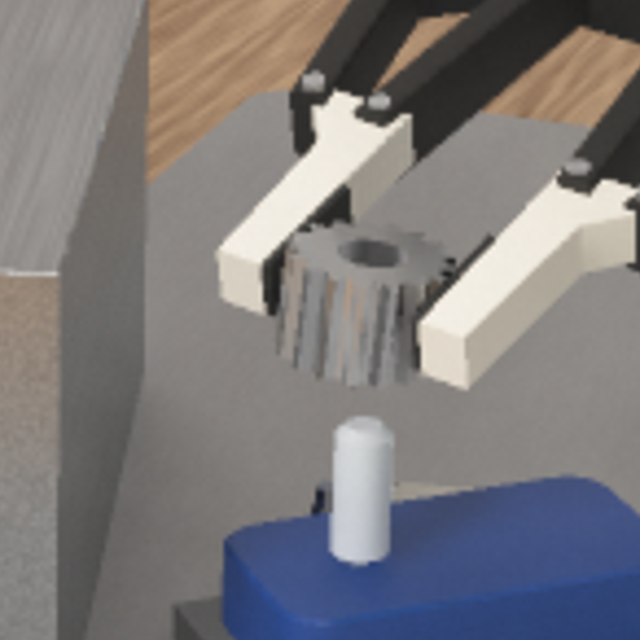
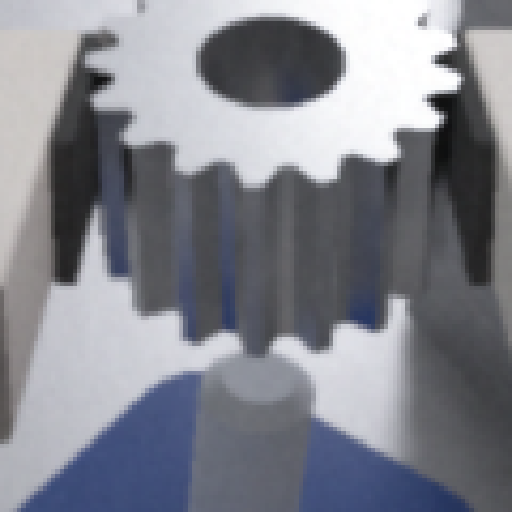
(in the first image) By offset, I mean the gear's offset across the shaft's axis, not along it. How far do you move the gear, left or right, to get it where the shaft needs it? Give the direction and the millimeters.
1.6 mm right
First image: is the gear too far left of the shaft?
yes
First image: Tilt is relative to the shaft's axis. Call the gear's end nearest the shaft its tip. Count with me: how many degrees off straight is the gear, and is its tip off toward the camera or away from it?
1.9 degrees, away from the camera.
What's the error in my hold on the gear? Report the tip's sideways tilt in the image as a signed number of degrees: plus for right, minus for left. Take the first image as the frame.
-4.7°
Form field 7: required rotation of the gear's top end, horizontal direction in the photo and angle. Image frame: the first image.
Left, 4.7°
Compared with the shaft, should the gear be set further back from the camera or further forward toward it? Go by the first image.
Further back
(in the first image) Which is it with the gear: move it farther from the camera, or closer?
Move it farther from the camera, 3.0 mm.
